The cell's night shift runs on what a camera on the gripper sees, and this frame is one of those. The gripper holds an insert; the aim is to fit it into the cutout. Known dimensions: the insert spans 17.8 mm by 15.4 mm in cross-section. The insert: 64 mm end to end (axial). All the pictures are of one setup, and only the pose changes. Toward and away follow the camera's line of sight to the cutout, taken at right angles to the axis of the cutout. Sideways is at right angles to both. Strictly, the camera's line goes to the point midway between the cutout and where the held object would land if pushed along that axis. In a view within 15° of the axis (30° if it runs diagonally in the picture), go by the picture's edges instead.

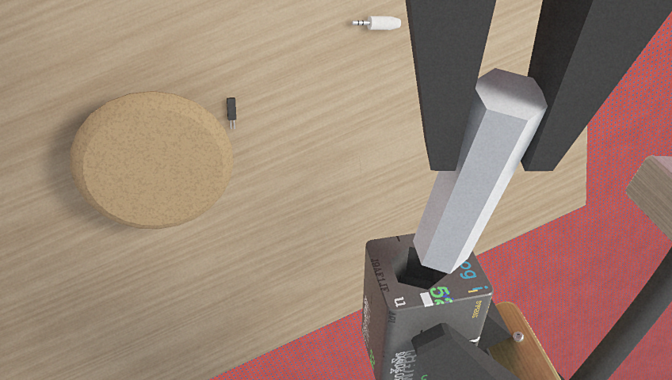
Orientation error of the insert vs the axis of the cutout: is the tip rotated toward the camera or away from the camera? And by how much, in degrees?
away, 8°
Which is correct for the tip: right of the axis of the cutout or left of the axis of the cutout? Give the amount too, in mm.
right, 6.0 mm
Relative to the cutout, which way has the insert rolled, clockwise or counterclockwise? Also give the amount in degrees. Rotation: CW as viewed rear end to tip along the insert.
counterclockwise, 1°
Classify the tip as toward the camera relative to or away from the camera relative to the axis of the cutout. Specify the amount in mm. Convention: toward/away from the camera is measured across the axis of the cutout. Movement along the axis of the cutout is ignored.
toward, 2.1 mm
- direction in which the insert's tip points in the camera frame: [-0.09, 0.63, 0.77]

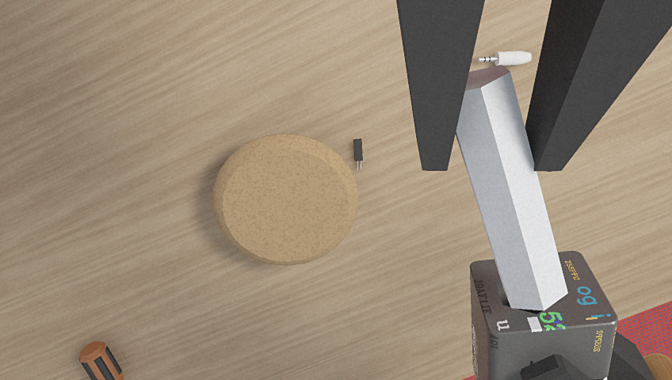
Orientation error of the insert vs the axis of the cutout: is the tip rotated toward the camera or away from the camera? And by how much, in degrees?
toward, 6°
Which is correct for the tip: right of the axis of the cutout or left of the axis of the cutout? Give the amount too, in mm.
right, 2.1 mm
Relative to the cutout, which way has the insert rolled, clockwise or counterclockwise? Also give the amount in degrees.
0°
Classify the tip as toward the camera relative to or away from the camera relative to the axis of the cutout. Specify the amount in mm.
toward, 8.4 mm
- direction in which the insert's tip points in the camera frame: [0.36, 0.86, 0.35]

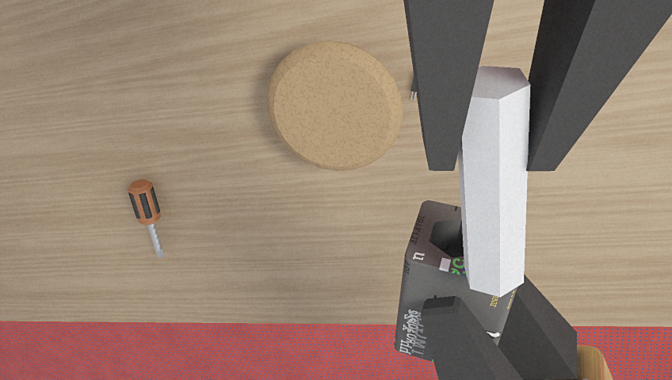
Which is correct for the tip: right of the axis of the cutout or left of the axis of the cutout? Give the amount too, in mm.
right, 13.4 mm
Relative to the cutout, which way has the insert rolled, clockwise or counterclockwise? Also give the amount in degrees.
counterclockwise, 18°
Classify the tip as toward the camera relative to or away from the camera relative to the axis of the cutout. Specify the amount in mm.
toward, 15.9 mm
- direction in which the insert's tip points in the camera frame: [0.18, 0.79, 0.59]

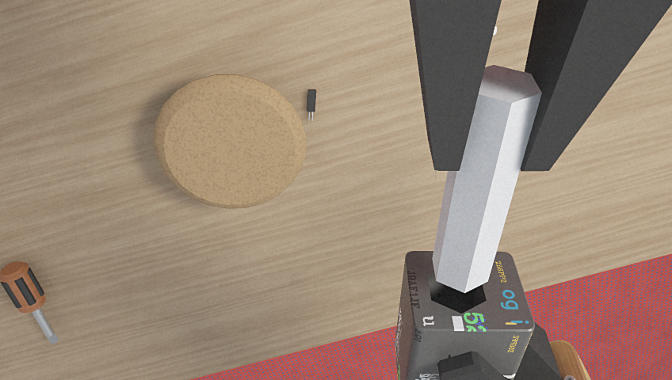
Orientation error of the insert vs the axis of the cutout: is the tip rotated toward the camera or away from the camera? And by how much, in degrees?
0°
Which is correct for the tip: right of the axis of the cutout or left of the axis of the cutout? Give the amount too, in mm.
left, 0.3 mm
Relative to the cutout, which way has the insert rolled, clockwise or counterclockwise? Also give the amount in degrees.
0°
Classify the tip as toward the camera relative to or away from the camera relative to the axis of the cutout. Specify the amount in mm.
away, 0.7 mm
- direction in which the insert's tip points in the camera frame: [0.00, 0.76, 0.64]

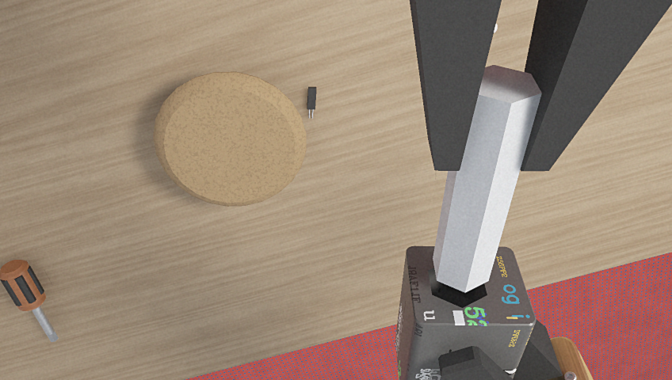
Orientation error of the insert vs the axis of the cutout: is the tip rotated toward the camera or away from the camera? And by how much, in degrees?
0°
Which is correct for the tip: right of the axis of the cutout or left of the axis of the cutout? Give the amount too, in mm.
0.0 mm
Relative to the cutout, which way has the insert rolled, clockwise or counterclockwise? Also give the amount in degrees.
0°
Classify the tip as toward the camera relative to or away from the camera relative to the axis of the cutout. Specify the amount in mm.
0.0 mm
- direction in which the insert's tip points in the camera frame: [0.00, 0.76, 0.65]

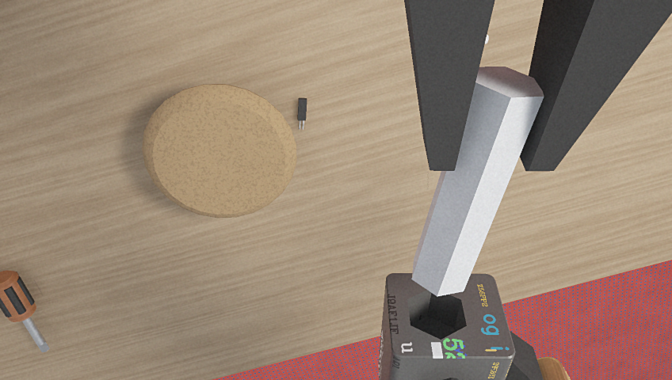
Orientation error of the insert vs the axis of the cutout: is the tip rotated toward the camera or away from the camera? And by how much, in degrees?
toward, 6°
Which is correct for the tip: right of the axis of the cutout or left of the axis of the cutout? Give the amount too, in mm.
left, 1.7 mm
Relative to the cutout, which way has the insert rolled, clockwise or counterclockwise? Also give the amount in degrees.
clockwise, 10°
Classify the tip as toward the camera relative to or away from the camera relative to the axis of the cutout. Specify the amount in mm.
away, 4.8 mm
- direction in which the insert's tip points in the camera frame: [-0.14, 0.79, 0.59]

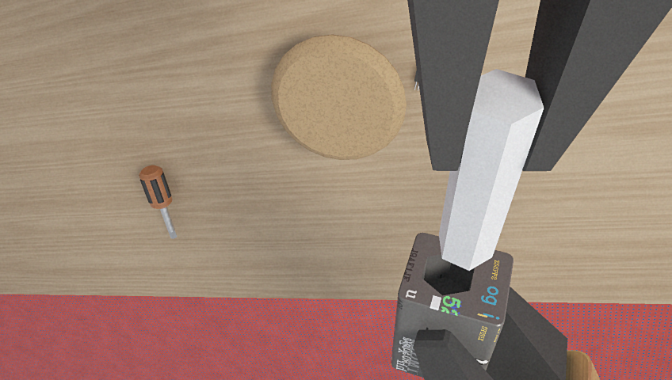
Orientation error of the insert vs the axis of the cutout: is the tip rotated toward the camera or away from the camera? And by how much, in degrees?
away, 8°
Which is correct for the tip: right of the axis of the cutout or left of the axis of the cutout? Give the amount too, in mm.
right, 3.4 mm
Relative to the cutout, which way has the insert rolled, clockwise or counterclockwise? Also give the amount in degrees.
counterclockwise, 19°
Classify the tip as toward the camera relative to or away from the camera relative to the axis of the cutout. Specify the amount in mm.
toward, 4.0 mm
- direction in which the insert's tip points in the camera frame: [0.06, 0.61, 0.79]

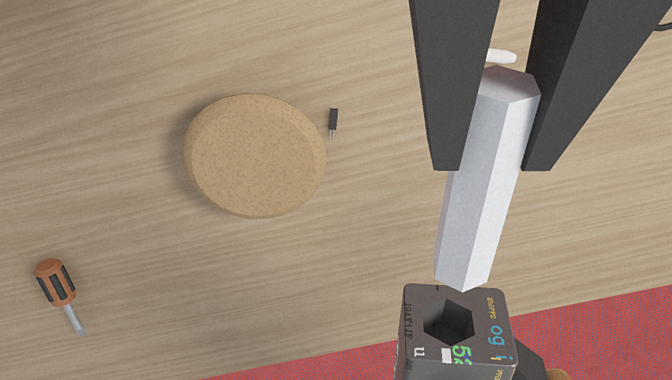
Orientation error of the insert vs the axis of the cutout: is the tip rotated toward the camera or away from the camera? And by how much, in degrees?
0°
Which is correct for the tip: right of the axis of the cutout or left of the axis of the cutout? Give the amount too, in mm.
left, 0.2 mm
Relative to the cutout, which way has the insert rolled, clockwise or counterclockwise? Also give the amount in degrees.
0°
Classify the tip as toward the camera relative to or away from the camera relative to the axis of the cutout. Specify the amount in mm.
toward, 0.5 mm
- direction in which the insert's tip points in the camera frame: [0.00, 0.76, 0.65]
